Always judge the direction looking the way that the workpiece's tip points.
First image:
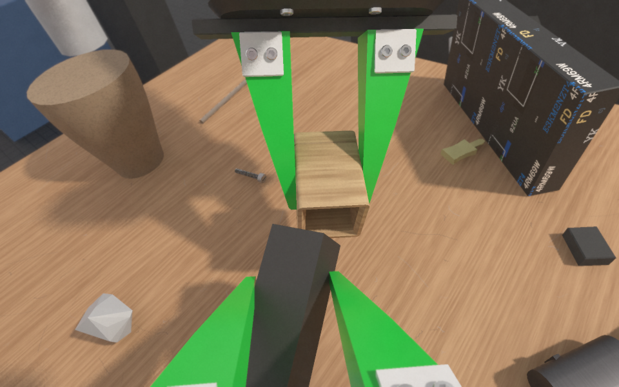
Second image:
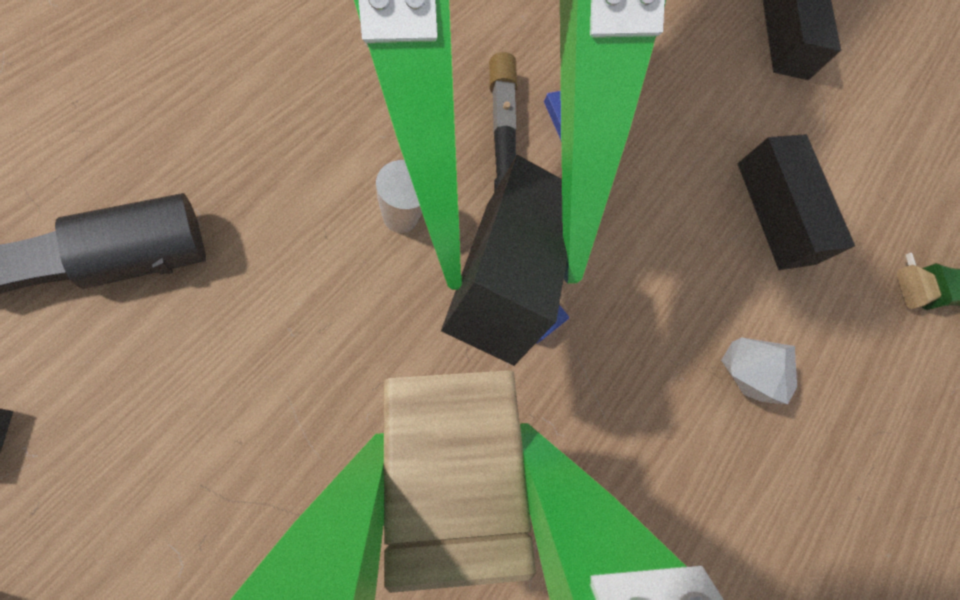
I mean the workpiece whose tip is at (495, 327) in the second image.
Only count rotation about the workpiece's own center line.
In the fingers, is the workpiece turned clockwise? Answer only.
No

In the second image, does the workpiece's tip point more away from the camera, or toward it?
Toward

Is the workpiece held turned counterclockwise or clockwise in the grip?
Counterclockwise
